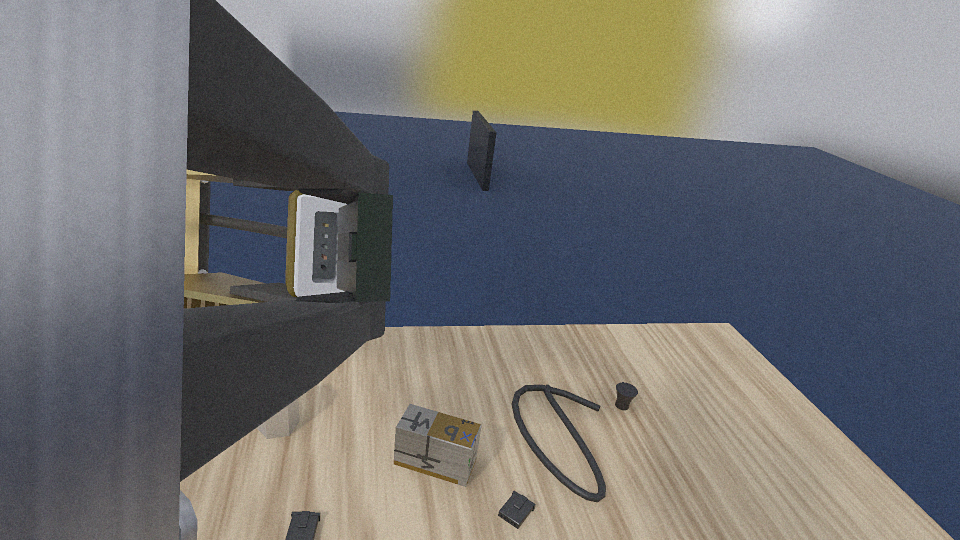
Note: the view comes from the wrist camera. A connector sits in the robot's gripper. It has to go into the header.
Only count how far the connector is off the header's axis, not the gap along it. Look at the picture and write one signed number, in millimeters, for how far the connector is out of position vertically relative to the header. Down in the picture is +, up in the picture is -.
-1 mm
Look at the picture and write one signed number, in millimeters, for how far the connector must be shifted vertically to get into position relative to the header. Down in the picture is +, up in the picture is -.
+1 mm
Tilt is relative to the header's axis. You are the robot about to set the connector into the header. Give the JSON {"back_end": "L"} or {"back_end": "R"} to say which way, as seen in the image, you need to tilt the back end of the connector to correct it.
{"back_end": "L"}
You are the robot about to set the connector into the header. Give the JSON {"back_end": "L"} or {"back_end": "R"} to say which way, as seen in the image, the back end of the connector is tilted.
{"back_end": "R"}
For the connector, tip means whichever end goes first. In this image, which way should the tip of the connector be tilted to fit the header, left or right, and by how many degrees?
Right, 2.8 degrees
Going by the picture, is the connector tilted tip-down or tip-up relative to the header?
tip-down
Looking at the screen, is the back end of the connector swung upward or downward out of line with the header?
upward
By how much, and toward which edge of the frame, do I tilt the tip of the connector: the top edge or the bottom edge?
4.5° toward the top edge
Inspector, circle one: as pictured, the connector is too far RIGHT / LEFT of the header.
Right
